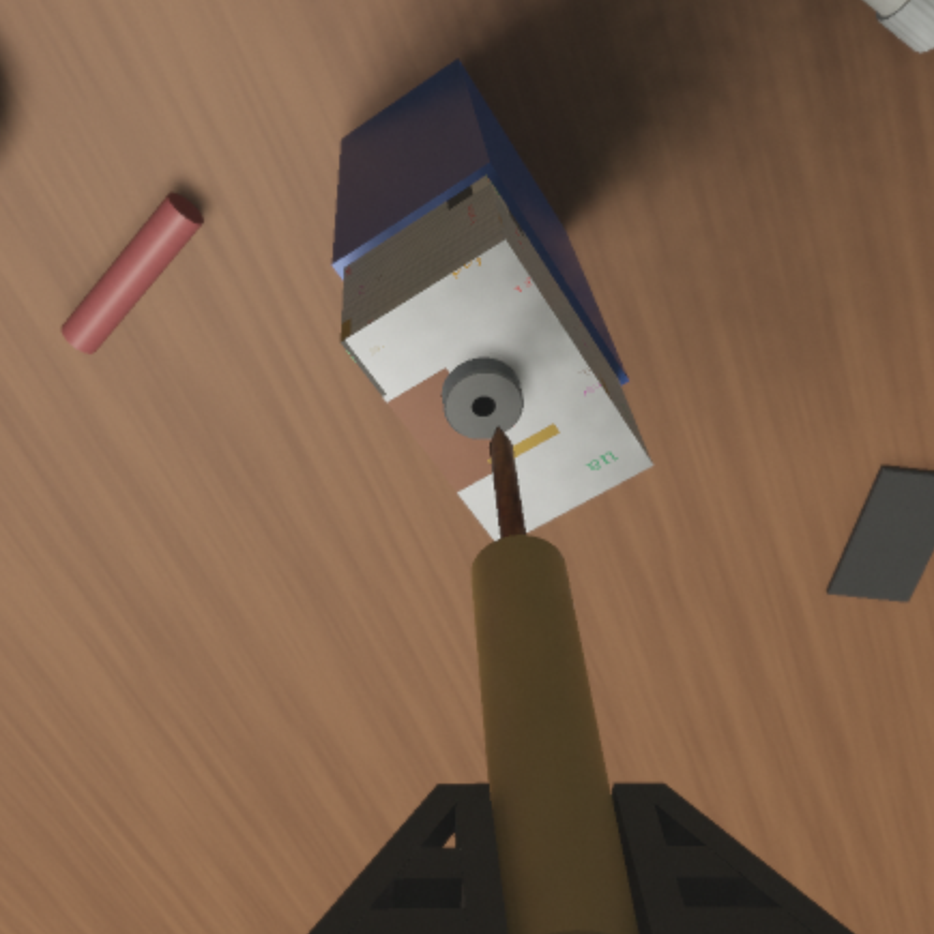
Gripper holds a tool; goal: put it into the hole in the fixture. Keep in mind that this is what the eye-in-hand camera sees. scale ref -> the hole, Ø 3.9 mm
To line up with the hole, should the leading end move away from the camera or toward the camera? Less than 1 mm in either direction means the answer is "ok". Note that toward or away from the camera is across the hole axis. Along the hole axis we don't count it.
ok
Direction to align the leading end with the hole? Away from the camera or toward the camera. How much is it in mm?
0.6 mm away
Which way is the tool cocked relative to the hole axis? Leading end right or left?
right
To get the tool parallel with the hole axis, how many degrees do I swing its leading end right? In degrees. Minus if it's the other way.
-2
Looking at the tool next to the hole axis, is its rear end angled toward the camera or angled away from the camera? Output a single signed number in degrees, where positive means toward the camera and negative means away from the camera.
-1
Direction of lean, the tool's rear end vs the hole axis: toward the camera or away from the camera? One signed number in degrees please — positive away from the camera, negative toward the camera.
1
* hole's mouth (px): (483, 406)
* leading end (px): (498, 427)
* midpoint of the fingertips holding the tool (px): (549, 797)
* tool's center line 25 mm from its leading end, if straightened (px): (517, 523)
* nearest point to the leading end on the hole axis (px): (488, 432)
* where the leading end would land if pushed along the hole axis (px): (493, 401)
